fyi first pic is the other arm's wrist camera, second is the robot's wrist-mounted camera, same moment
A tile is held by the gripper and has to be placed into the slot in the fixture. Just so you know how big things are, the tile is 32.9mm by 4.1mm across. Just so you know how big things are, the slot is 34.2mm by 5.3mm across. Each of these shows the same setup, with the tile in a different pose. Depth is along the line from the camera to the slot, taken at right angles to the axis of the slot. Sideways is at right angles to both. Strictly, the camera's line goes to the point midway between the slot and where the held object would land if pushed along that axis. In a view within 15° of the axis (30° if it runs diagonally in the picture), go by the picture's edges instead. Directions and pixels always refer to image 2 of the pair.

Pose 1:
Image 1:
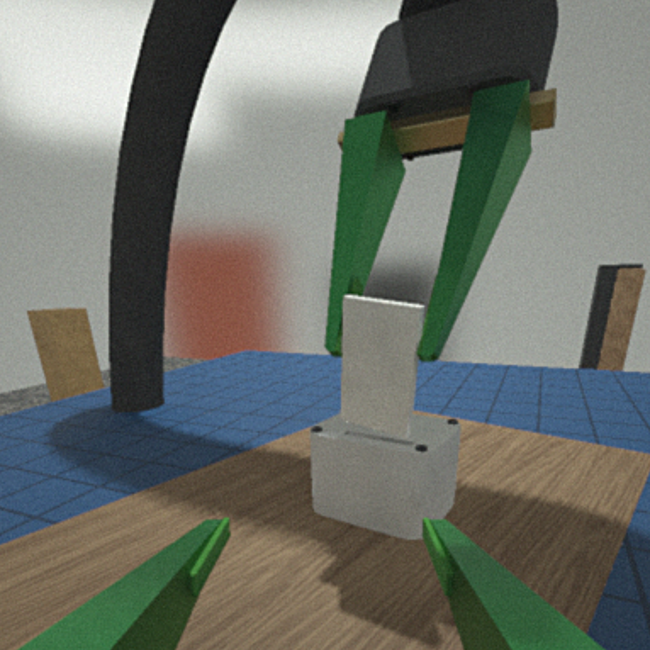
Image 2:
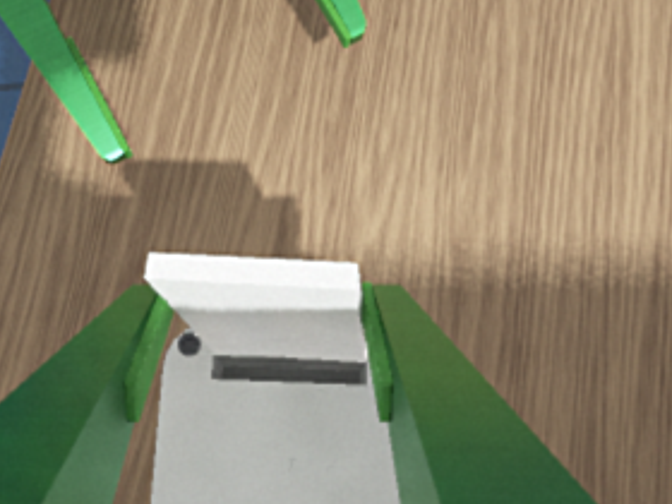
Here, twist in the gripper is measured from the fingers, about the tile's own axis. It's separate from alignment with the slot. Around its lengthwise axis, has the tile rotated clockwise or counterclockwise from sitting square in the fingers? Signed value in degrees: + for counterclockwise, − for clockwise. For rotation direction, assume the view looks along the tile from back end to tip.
-5

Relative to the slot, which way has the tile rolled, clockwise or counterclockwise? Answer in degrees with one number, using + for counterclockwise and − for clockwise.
-3

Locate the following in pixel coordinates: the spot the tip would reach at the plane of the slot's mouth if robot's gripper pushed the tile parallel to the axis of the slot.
(290, 351)

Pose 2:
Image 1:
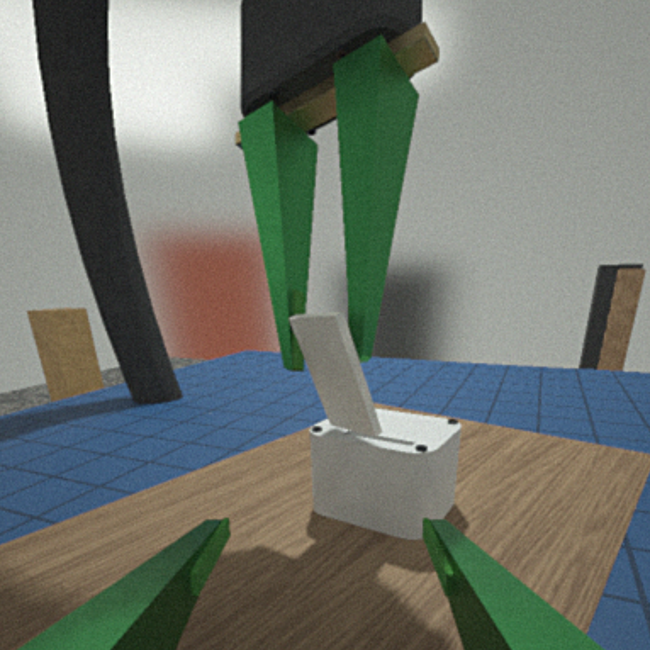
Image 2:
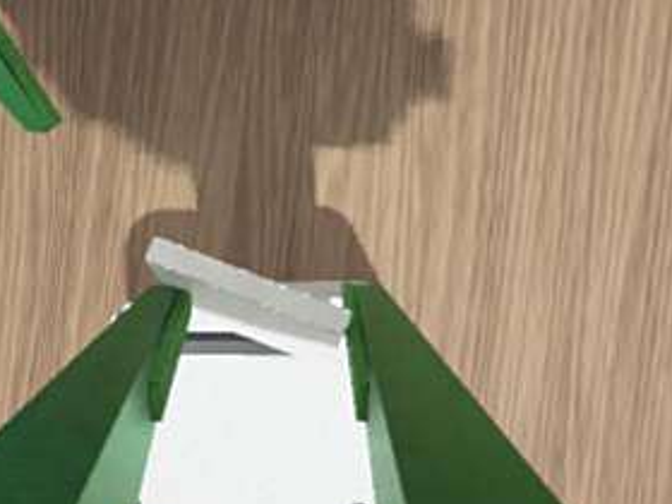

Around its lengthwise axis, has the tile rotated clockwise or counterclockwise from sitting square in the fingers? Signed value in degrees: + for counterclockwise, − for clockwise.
-21

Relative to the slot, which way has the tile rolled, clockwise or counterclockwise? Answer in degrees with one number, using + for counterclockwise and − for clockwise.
-21

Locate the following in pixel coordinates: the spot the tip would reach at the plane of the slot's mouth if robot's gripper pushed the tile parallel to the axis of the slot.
(265, 329)

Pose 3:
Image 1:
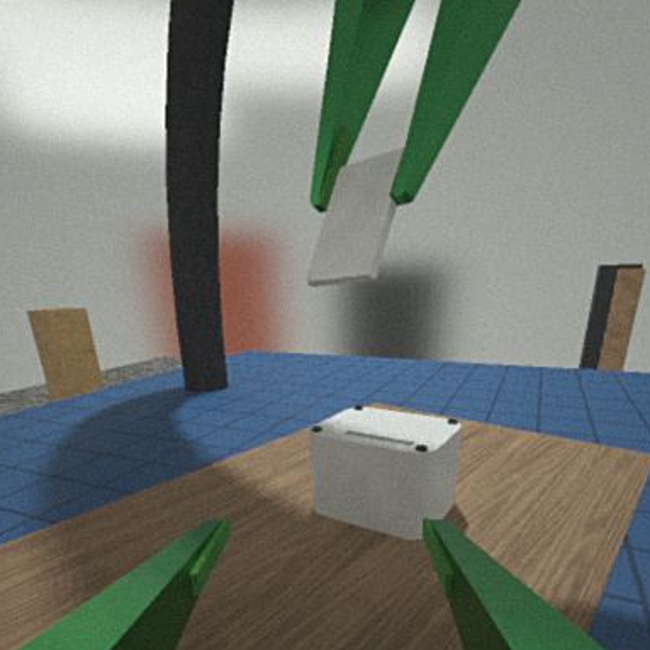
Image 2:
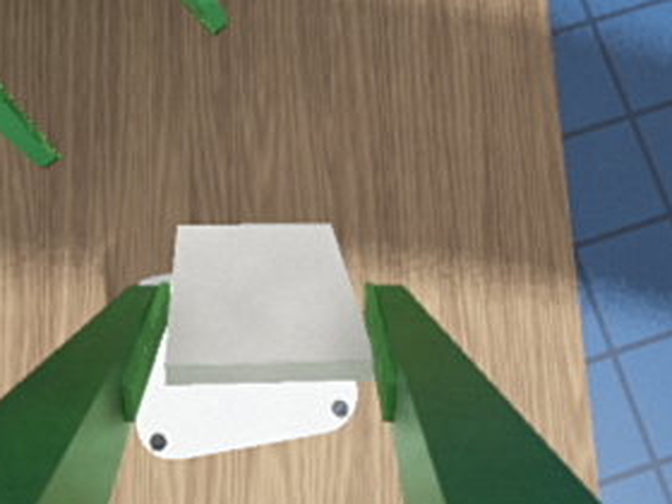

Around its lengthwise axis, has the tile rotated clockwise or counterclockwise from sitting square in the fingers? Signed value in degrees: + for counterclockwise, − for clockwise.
-2

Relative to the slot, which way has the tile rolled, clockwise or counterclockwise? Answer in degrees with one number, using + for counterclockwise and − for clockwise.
-10

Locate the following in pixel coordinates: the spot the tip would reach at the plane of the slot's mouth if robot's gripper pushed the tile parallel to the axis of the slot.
(261, 263)

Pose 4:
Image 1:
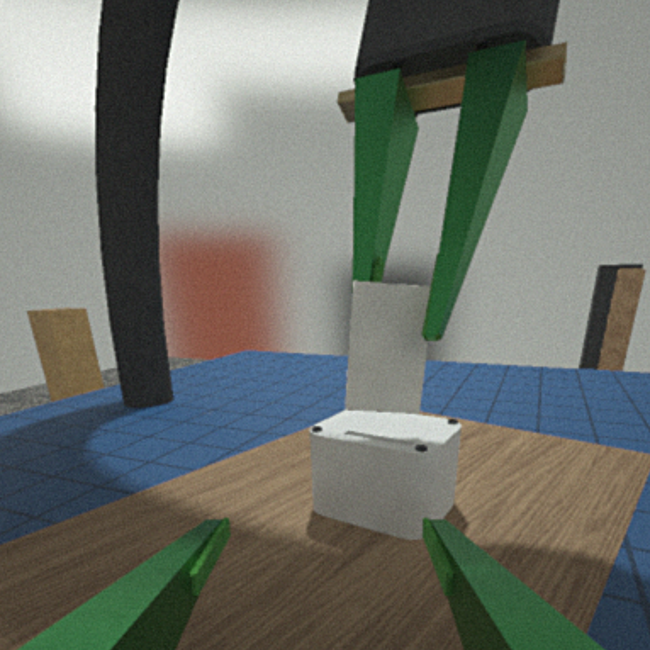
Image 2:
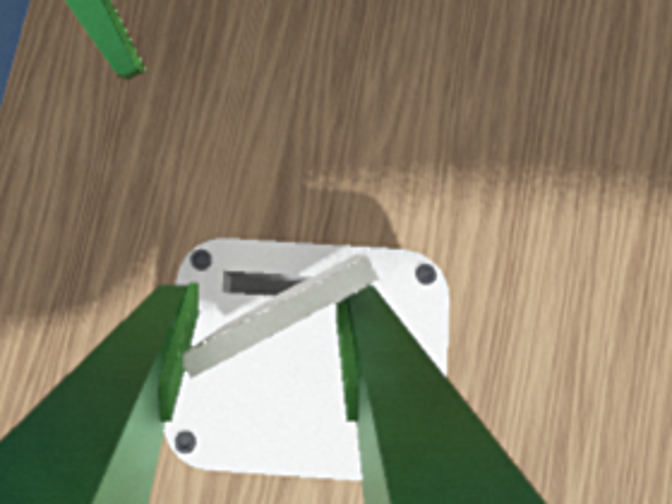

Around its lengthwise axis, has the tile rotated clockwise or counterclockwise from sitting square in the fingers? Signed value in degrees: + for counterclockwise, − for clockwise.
28

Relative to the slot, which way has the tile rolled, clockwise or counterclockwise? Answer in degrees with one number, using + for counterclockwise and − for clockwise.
32

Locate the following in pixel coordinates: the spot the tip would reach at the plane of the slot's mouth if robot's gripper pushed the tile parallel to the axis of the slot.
(294, 299)

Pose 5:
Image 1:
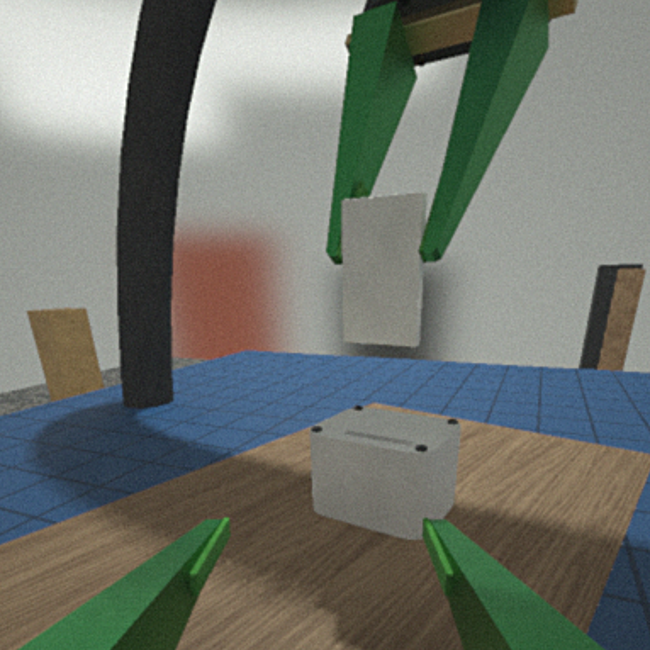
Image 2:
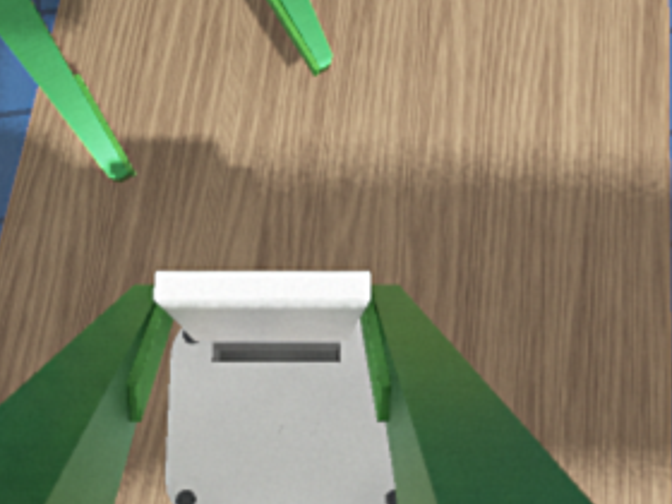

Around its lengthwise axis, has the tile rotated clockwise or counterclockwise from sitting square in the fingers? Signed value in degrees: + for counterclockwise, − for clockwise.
0

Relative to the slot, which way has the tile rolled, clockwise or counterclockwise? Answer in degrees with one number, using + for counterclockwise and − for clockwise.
0

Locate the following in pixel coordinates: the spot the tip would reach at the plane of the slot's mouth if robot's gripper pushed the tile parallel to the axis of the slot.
(276, 352)

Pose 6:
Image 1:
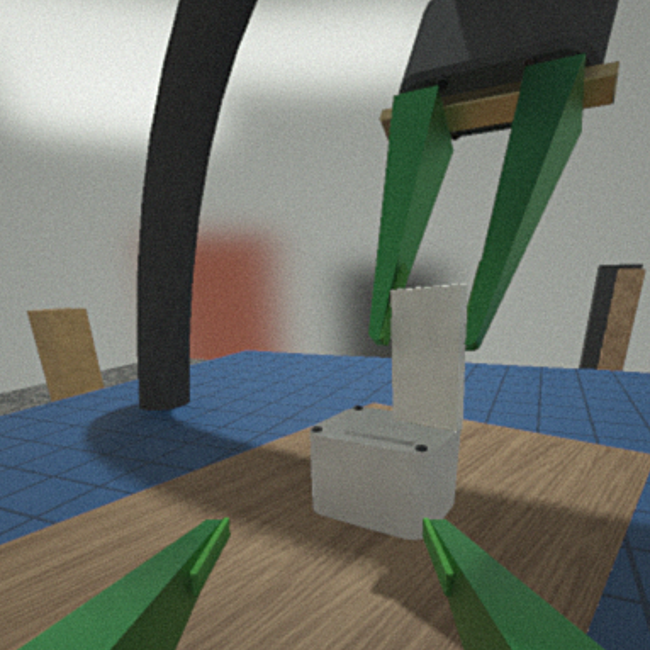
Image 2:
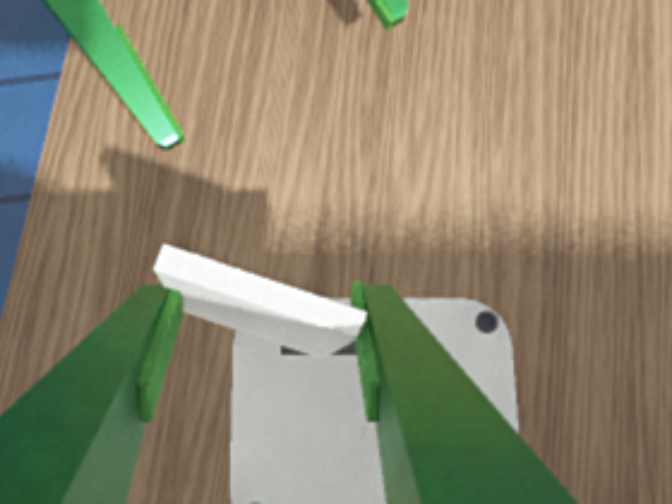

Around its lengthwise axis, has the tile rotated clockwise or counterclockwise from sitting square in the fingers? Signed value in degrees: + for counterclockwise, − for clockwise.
-18

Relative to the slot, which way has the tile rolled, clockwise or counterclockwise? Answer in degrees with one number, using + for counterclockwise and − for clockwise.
-18

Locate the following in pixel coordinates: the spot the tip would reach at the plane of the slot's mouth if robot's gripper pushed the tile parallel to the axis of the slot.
(255, 332)
